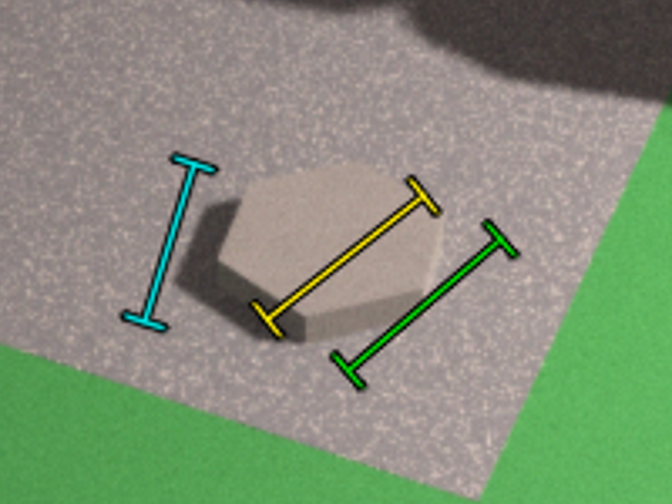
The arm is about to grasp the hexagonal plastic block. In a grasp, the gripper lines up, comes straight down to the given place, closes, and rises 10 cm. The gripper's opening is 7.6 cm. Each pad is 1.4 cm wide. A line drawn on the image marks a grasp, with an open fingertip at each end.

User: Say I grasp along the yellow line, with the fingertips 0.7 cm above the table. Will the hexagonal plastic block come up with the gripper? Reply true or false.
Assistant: true
